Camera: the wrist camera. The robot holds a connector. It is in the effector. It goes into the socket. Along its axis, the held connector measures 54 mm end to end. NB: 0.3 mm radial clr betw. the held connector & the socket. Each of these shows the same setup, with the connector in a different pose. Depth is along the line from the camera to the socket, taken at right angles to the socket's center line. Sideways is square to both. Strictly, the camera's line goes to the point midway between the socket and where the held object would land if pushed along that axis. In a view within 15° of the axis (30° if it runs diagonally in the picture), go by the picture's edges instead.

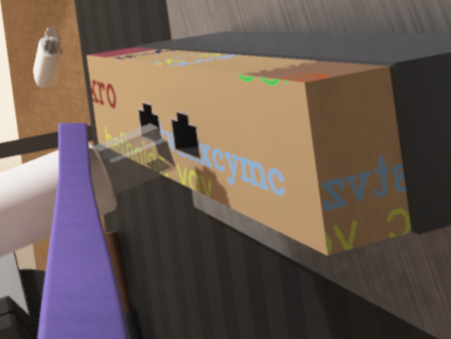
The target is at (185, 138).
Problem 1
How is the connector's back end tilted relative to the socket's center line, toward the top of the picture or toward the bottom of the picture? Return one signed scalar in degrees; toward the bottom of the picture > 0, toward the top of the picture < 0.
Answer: 10
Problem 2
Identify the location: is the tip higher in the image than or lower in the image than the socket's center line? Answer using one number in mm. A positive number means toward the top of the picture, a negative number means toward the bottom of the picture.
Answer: -1.1
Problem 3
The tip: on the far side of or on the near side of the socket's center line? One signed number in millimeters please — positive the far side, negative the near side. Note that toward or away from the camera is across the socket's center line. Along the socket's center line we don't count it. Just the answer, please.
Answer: -4.0
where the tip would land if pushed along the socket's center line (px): (194, 141)

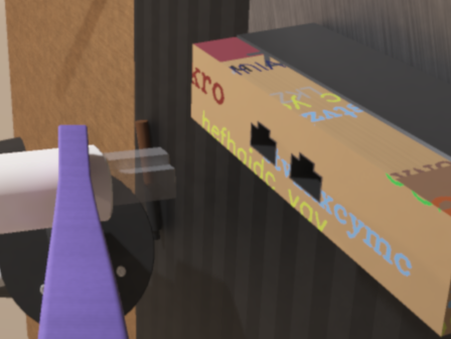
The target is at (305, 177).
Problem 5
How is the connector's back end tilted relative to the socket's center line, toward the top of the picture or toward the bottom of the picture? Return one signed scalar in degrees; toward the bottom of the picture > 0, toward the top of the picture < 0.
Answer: -6
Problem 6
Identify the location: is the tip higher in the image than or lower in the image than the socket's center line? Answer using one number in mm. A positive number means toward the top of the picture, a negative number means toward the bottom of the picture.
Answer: 8.0
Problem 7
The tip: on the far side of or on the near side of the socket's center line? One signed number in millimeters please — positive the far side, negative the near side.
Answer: -24.2
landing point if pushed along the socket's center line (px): (350, 133)

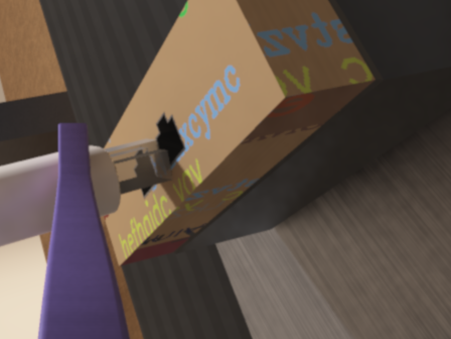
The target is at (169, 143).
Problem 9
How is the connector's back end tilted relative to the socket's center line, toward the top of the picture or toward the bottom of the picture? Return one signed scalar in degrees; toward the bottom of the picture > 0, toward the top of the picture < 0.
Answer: 2
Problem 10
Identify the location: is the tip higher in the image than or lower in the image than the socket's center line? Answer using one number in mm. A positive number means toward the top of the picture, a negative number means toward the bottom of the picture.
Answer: -3.6
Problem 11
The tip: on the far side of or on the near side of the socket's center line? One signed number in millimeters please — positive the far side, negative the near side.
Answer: 7.5
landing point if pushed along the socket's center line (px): (160, 161)

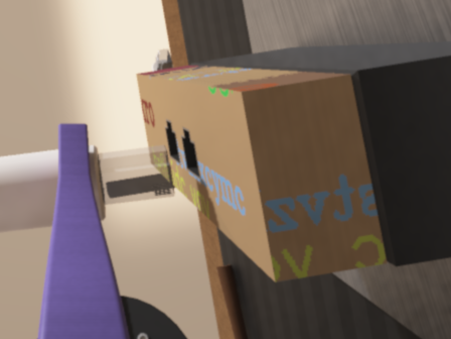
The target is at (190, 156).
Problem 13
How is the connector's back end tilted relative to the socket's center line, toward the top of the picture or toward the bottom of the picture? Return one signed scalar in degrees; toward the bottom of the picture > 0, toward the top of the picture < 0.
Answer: -2
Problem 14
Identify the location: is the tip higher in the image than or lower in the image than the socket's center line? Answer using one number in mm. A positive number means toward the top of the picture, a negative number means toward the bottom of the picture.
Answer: -2.7
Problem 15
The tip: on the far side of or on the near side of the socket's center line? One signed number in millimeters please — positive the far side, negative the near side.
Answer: -3.6
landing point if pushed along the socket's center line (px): (196, 168)

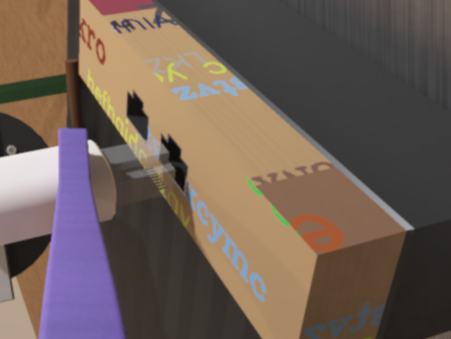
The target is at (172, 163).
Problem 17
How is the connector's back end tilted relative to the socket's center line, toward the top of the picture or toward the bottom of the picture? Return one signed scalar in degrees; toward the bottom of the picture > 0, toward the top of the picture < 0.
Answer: 0
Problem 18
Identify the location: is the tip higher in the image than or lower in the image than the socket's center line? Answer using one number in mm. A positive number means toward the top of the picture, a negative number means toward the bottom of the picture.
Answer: 0.0
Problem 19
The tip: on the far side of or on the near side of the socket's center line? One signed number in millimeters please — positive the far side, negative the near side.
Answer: 0.0
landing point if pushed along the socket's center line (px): (172, 163)

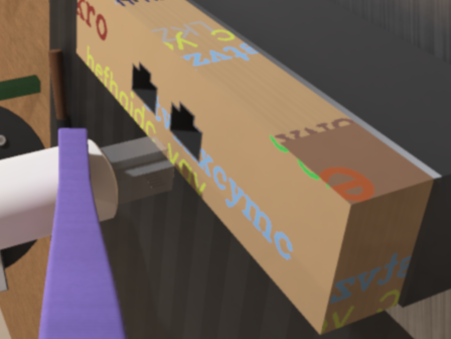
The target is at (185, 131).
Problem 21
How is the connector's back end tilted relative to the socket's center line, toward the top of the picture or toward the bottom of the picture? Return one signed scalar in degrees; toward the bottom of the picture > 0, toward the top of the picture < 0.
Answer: 0
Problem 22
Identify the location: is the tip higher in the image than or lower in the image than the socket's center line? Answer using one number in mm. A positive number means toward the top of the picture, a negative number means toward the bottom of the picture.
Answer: -5.3
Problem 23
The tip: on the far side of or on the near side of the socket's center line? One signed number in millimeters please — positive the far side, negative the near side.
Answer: 5.2
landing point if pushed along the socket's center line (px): (181, 156)

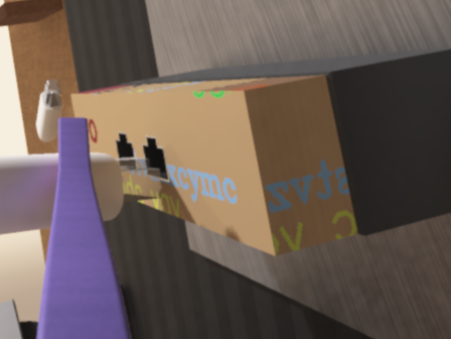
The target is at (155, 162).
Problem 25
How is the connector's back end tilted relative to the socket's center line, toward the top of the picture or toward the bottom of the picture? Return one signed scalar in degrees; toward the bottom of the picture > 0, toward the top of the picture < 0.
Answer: -5
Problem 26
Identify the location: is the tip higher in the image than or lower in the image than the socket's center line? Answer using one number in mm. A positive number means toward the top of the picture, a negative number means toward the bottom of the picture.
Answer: -3.8
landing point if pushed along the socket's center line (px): (158, 177)

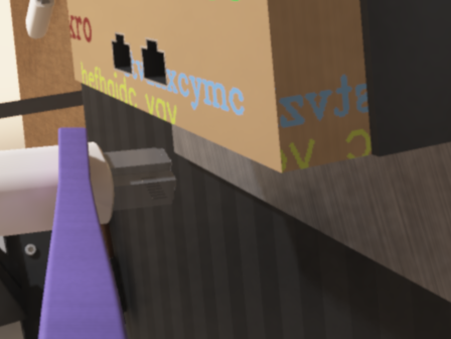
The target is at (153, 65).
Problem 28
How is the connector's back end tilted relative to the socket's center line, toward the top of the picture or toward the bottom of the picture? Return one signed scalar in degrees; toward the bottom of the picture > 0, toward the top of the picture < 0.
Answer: -4
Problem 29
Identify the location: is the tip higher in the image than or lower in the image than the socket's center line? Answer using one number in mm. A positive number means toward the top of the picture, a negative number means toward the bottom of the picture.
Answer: -24.3
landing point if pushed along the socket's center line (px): (167, 174)
